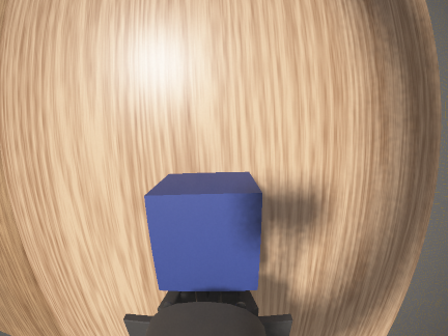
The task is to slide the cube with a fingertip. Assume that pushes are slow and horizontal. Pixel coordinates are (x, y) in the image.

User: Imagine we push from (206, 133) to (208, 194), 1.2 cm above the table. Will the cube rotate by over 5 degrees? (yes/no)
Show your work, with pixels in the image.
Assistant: In the image, it goes mostly down.
The center of mass is at (207, 226). Projected to the push's height, it's at (209, 217).
The push's line passes through the center of mass.
Pushing down, through the center of mass, slides it with almost no turn.
Answer: no
